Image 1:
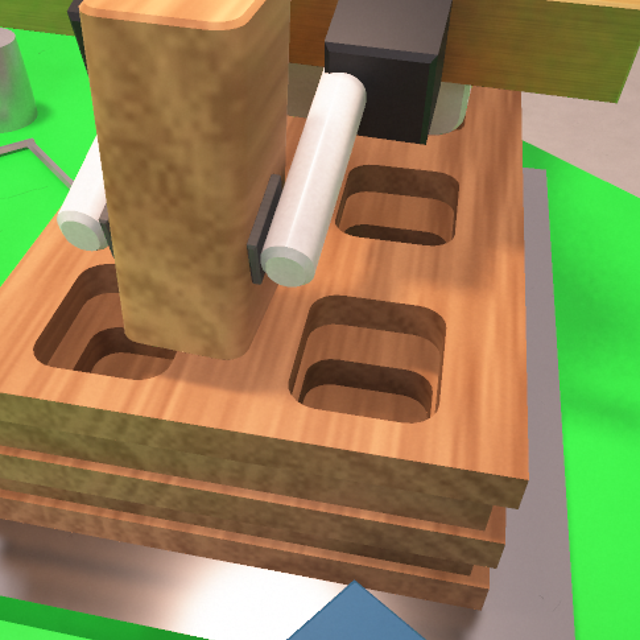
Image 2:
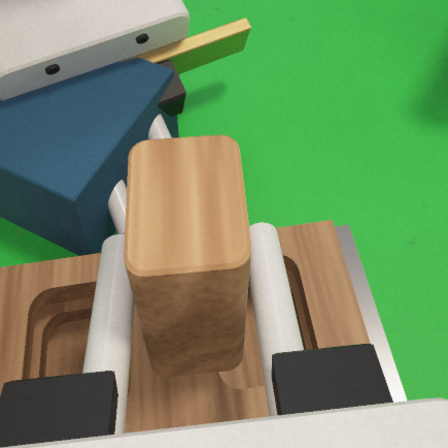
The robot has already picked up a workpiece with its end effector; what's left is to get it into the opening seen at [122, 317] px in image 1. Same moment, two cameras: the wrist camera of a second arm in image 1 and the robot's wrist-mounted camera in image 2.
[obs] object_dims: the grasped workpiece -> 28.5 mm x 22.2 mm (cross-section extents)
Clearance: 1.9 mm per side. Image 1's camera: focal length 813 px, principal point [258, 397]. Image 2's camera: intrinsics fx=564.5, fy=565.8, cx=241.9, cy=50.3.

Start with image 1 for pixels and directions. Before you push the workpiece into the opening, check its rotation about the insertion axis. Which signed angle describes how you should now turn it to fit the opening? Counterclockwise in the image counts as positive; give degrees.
+3.7°
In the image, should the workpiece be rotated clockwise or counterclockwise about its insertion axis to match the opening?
counterclockwise
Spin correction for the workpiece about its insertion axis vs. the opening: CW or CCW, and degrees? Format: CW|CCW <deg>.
CCW 3.7
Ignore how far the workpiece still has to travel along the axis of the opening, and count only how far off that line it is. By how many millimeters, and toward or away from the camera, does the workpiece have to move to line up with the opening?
7.0 mm away from the camera.
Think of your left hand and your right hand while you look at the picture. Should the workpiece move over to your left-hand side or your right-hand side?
It should move over to the left-hand side.
